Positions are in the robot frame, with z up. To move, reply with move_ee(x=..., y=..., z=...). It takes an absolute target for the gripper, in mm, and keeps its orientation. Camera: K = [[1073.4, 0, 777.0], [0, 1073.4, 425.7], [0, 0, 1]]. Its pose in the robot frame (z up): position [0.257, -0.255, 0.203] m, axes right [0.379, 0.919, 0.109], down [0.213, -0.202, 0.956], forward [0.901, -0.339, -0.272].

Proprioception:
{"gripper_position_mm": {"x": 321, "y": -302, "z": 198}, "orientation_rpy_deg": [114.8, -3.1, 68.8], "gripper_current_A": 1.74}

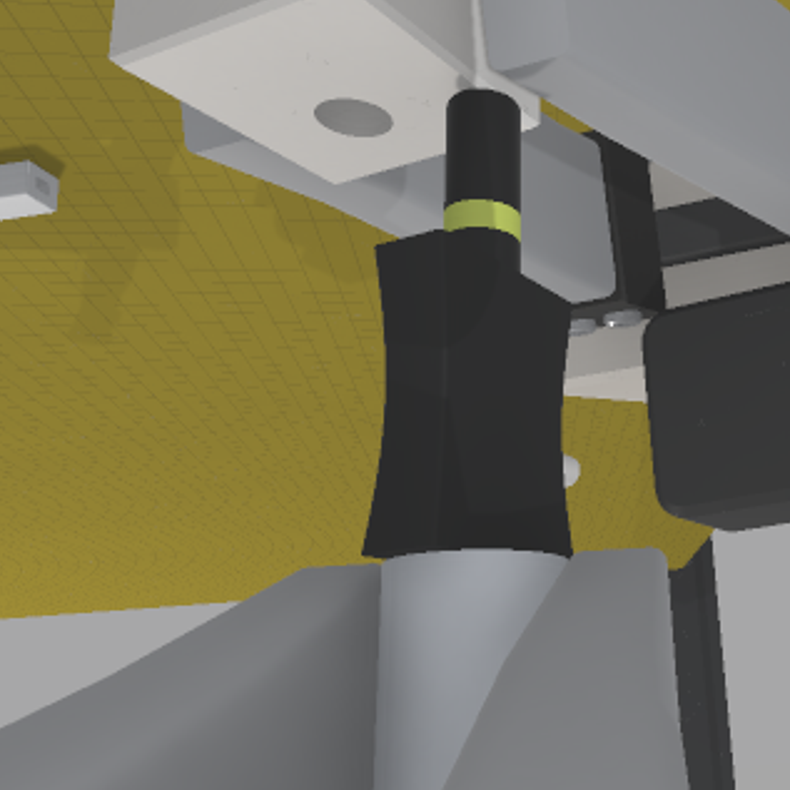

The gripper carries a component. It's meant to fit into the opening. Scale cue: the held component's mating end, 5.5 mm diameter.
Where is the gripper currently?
{"x": 321, "y": -302, "z": 198}
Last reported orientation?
[114.8, -3.1, 68.8]
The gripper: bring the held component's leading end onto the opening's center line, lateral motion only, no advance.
move_ee(x=319, y=-313, z=197)
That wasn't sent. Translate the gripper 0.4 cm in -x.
move_ee(x=317, y=-302, z=198)
